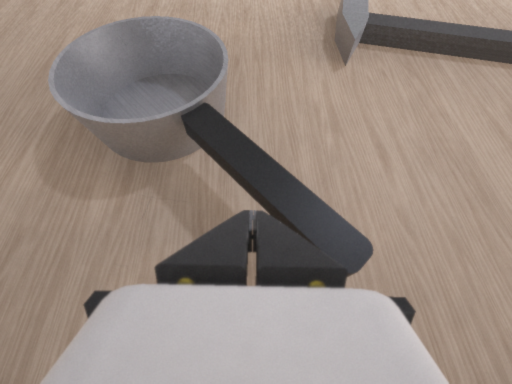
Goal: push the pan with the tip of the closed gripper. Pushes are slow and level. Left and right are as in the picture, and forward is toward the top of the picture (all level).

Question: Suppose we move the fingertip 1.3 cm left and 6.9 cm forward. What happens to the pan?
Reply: It slides, and turns counterclockwise by about 20° (seen from above).
